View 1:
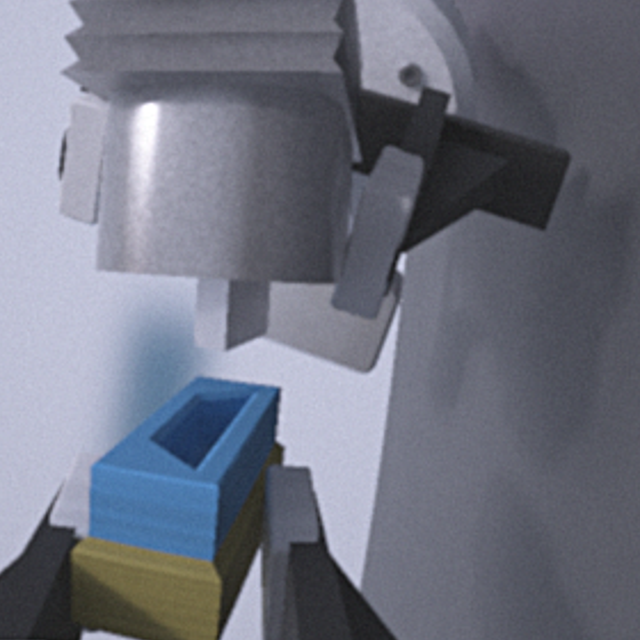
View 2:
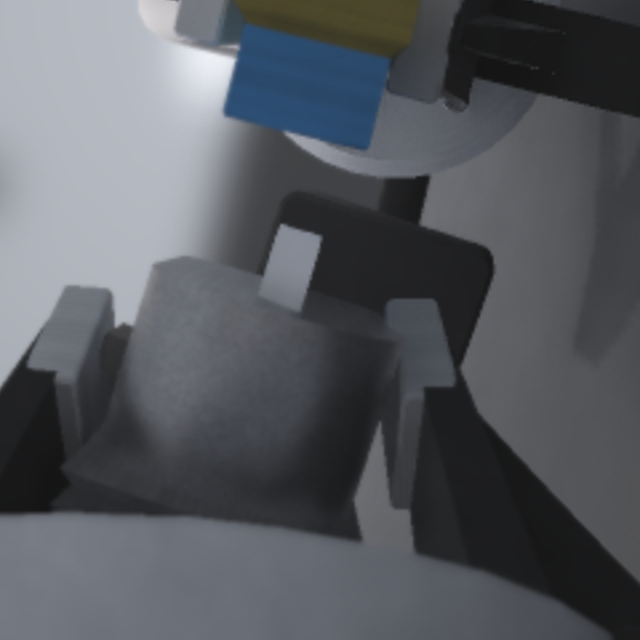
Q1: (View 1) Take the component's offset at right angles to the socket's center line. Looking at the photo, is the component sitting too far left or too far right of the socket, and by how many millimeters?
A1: Too far right, 2.9 mm

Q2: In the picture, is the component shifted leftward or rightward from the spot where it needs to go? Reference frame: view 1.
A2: It's shifted rightward.

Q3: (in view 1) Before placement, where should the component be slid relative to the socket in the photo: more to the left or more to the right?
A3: It should be slid more to the left.

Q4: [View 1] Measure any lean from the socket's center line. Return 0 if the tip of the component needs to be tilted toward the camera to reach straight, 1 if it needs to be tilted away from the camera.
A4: 1

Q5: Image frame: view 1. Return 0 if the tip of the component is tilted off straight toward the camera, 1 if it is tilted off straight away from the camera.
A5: 0
